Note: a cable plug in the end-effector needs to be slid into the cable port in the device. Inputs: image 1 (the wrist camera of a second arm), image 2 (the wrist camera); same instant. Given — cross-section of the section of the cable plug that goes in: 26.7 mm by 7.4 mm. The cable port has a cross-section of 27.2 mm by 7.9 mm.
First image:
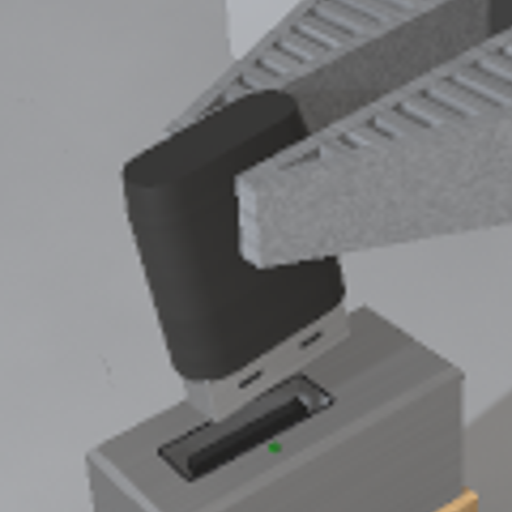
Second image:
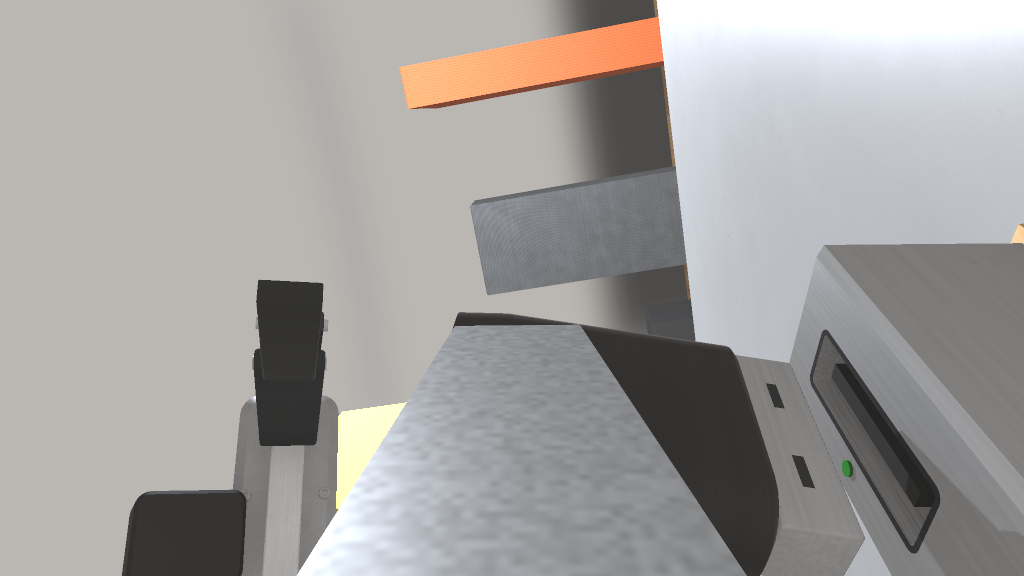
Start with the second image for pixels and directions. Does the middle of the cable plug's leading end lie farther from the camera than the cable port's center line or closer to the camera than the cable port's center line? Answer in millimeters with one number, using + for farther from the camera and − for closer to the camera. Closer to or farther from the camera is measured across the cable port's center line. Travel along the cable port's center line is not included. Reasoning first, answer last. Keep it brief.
The second image: tip at (811, 460), cable port at (863, 427)
The first image: tip at (271, 369), cable port at (247, 425)
Let g be the gap along the axis, d the offset away from the second image's camera, and s the offset downward in the second image
s ≈ 3.6 mm
In the second image it looks 5.5 mm out along the axis: 0.89 g + 0.45 d - 0.01 s = 5.5
In the first image it looks 8.2 mm out along the axis: 0.75 g - 0.65 d - 0.12 s = 8.2
Solving: g = 8.2 mm, d = -3.9 mm
Answer: -3.9

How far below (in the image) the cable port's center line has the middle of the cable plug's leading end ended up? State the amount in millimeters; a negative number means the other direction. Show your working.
Tip at (811, 460), cable port at (863, 427)
Gap along the axis ≈ 8.2 mm
Pushed straight in, it lands at (885, 460)
Its miss has a component of 33.2 px down in the image
Scale that way ≈ 9.11 px/mm
Offset = 33.2 / 9.11 = 3.6 mm
Answer: 3.6

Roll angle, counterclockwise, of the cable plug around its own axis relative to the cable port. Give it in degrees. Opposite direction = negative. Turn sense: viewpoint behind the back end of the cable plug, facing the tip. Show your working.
Across its tip, its midline runs from (800, 484) to (822, 436)
Matched to the cable port, that would run from (800, 484) to (823, 436)
So it's rolled about 1° counterclockwise
Answer: 1

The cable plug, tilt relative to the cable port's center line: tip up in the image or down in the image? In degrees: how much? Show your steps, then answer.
Tip at (811, 460)
10 mm back along its center line: (720, 446)
If it were straight, that would be at (720, 461)
The difference has a component of 14.5 px up in the image
At about 9.34 px/mm, that's 14.5 / 9.34 = 1.6 mm
Its back end leans asin(1.6 / 10) = 9° that way, so its tip points down in the image
Answer: down, 9°
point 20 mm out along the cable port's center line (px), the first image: (238, 323)
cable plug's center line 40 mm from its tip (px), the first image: (213, 147)
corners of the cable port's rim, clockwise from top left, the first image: (160, 451), (299, 376), (332, 400), (190, 479)
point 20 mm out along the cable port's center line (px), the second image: (692, 428)
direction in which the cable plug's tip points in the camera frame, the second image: [0.99, 0.15, -0.03]
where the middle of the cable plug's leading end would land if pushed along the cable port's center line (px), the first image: (273, 410)

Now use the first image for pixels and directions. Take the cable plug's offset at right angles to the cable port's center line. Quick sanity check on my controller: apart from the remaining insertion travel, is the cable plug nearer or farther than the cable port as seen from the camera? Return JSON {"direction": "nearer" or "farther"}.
{"direction": "farther"}
